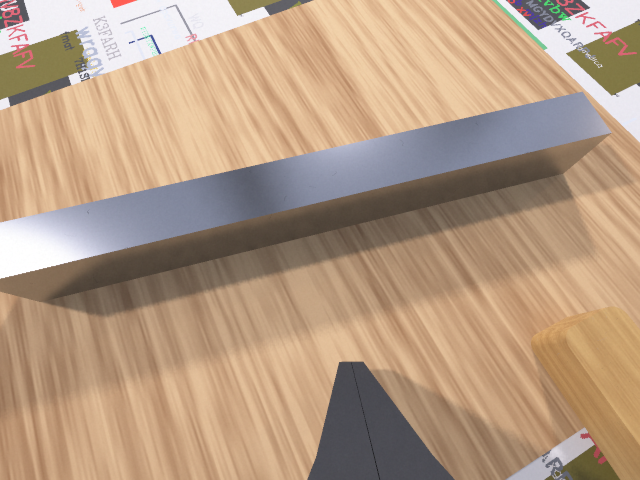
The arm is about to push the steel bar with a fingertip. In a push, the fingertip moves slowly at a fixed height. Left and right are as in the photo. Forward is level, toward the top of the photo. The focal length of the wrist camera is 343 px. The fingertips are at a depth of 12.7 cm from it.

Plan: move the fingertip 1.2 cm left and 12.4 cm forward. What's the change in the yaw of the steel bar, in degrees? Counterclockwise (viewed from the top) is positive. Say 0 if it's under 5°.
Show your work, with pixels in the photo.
The push goes from [350, 366] to [318, 104].
In the photo, it goes mostly up.
The center of mass is at [311, 196]. Projected to the push's height, it's at [312, 202].
The push's line passes right of the center of mass.
Pushing up, right of the center of mass, turns it counterclockwise.
Answer: 23
